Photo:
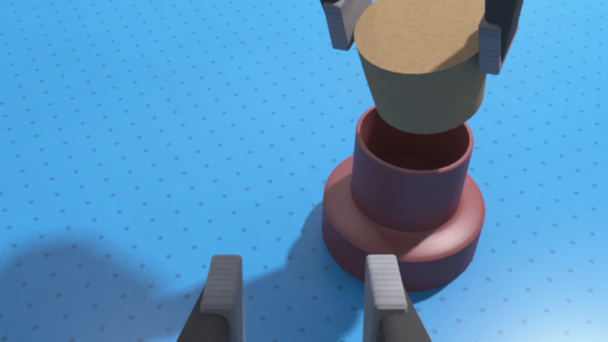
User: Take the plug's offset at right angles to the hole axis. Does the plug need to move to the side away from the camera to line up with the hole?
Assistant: Yes
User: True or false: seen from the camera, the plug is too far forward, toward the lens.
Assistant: True
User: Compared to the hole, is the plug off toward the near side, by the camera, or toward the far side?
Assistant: Toward the near side, 5 mm.
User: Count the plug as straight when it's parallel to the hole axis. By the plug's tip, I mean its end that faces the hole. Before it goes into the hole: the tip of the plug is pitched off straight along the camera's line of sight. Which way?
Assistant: Away from the lens
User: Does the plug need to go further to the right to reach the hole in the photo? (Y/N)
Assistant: N
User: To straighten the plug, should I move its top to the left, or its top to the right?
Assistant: Top to the right
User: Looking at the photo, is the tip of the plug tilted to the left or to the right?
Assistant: To the right.
